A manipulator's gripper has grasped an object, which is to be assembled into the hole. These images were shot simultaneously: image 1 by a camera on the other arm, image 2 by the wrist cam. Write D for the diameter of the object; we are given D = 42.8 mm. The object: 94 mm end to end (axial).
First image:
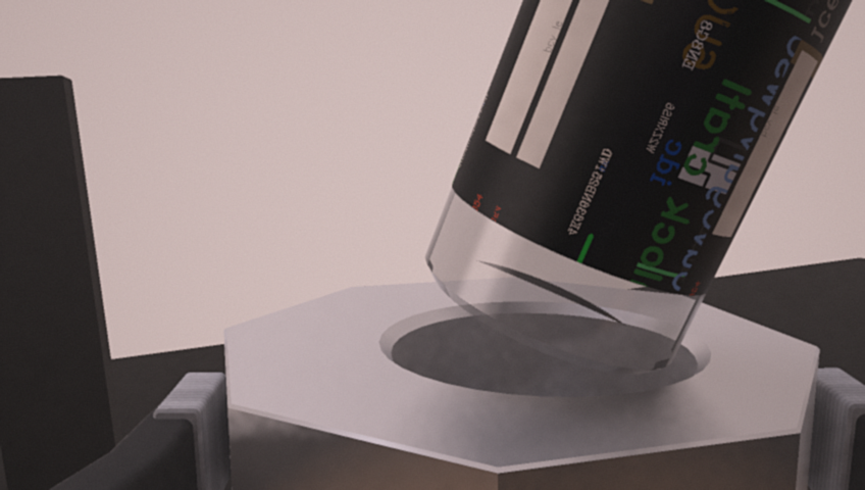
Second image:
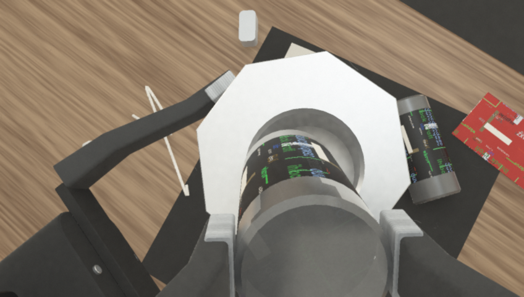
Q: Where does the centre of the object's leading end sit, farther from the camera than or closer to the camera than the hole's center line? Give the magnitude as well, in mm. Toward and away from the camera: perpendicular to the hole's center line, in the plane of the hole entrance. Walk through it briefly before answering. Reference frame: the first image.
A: Leading end at [543, 310], hole at [540, 339]
Gap along the axis ≈ 7.2 mm
Pushed straight in, it lands at [542, 353]
Its miss has a component of 13.7 px closer to the camera
Scale that way ≈ 1.71 px/mm
Offset = 13.7 / 1.71 = 8.0 mm
Answer: 8.0 mm closer

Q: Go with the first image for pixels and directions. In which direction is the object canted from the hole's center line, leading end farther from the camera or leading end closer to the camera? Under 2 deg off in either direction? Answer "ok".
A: farther

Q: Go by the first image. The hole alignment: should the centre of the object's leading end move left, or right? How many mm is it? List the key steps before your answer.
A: Leading end at [543, 310], hole at [540, 339]
Gap along the axis ≈ 7.2 mm
Pushed straight in, it lands at [542, 353]
Its miss has a component of 1.9 px right
Scale that way ≈ 5.93 px/mm
Offset = 1.9 / 5.93 = 0.3 mm
Answer: 0.3 mm left

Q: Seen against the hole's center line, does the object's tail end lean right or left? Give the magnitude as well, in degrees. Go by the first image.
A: 21 deg right
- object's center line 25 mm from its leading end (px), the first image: [605, 168]
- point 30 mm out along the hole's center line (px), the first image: [544, 167]
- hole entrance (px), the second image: [304, 166]
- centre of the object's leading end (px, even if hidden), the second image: [288, 174]
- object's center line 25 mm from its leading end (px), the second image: [293, 191]
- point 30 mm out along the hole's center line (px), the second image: [301, 160]
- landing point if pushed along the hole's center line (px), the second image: [289, 175]
